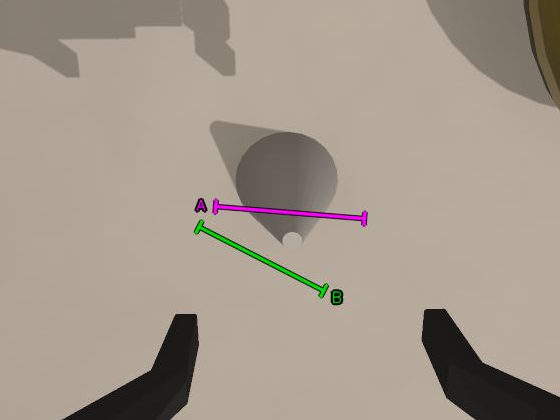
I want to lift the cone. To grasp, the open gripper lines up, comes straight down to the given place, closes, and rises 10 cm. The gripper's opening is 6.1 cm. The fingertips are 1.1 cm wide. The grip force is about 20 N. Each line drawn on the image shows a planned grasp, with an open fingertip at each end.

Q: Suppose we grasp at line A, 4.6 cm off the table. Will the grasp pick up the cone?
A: Yes
